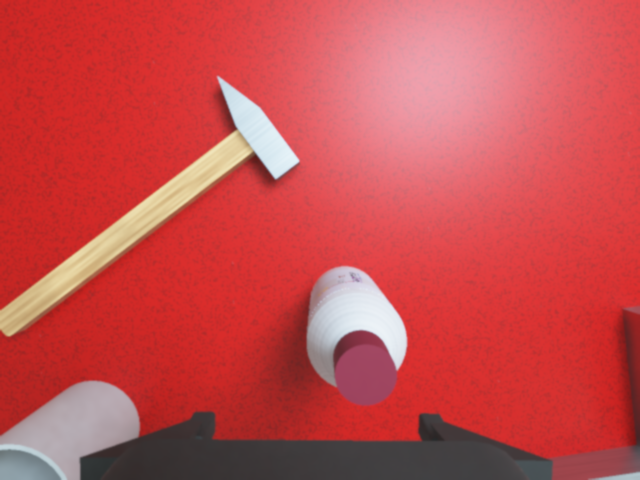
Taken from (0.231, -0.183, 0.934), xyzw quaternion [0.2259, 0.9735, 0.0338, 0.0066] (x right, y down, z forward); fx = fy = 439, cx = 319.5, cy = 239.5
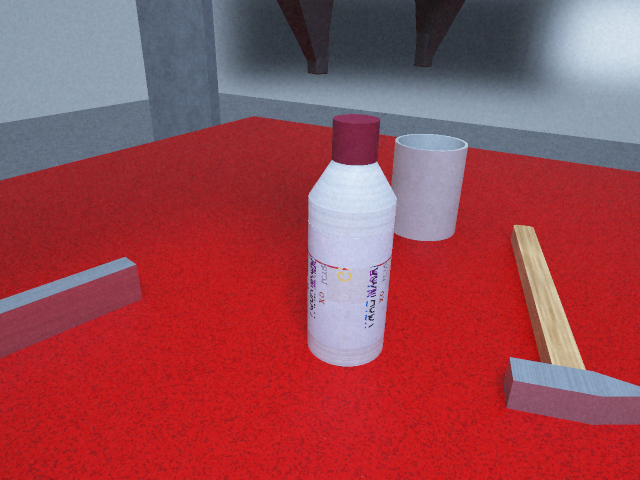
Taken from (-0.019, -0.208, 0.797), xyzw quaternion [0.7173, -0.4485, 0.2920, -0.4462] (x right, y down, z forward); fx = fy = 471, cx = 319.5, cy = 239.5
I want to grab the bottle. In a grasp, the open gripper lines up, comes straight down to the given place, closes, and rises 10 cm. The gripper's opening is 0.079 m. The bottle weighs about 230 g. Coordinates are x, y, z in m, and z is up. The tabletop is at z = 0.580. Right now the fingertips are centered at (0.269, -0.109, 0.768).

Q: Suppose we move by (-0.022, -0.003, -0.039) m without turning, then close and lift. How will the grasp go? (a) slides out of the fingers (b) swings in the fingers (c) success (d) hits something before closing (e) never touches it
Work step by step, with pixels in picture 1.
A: Open fingertips: (272, 358) and (438, 359)
Their height above the table: 0.149 m
Way in: clear.
The fingers overlap it by 0.013 m from their tips.
Width at the pads: 0.027 m
Once gripped, the pads press on it head-on.
Weight: about 230 g
Center of mass: (350, 321), 0.003 m horizontally from the middle of where it's gripped
The pads can hold that.
Answer: c
